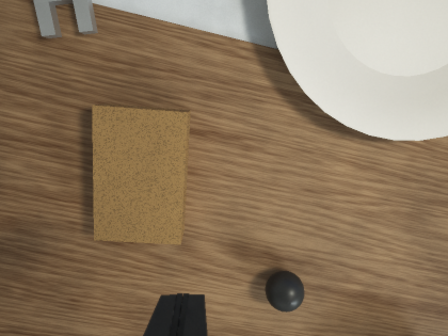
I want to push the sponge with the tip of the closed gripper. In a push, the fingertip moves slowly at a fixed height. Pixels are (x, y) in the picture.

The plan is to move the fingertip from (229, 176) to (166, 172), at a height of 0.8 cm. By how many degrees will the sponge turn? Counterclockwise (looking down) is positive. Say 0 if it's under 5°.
0
